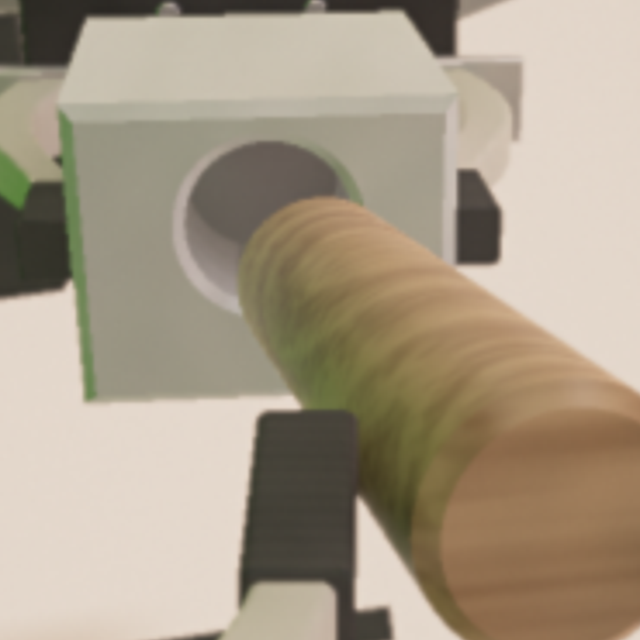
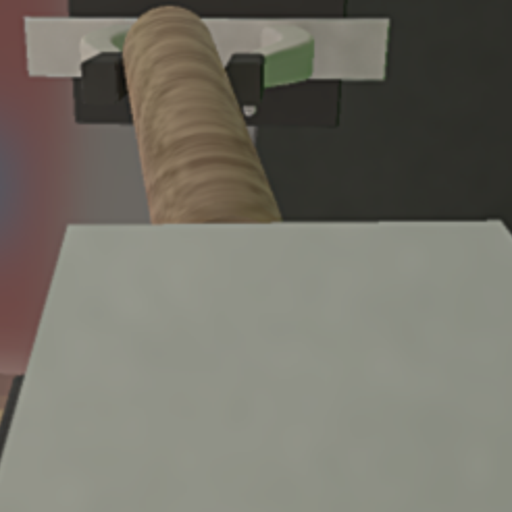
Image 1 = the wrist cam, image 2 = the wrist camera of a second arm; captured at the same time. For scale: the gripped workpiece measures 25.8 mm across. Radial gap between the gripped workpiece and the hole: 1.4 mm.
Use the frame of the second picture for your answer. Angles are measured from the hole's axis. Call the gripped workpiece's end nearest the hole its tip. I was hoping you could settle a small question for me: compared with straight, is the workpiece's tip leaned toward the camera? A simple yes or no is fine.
No
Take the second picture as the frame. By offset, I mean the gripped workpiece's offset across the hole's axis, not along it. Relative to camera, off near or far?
Near
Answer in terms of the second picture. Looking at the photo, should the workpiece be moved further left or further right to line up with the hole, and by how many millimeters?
Further right, 6.4 mm
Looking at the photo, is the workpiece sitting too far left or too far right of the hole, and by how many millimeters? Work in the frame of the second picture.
Too far left, 6.4 mm
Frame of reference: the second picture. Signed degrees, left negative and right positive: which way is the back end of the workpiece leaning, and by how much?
-6°
